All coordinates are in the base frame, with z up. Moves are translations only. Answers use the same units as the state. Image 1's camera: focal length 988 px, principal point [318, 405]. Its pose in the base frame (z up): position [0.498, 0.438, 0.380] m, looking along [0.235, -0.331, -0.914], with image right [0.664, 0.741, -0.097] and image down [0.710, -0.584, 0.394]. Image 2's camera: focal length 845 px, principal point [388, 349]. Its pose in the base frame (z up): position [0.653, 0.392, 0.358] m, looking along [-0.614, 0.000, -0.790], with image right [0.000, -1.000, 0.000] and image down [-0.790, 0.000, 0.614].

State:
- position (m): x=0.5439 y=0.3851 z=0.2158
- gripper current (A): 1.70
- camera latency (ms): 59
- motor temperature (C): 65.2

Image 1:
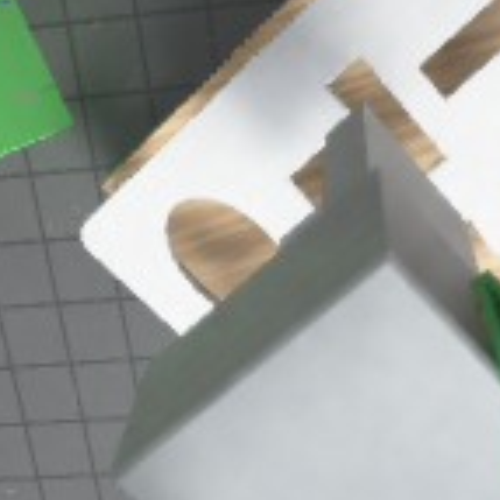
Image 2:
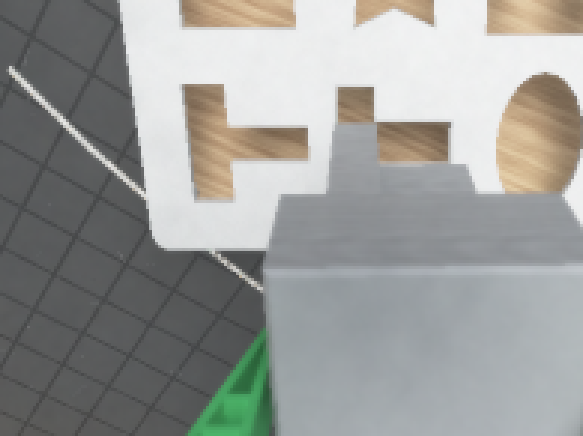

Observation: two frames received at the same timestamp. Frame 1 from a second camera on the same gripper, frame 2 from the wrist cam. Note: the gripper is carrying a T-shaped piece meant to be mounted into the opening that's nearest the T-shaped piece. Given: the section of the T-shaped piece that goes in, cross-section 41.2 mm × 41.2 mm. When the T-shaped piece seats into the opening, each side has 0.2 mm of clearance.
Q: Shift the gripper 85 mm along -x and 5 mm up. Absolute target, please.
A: x=0.4589 y=0.3851 z=0.2208
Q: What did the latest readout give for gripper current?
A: 1.70 A
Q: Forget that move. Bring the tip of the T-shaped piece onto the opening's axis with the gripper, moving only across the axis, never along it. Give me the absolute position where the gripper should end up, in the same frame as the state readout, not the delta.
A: x=0.5439 y=0.3870 z=0.2158
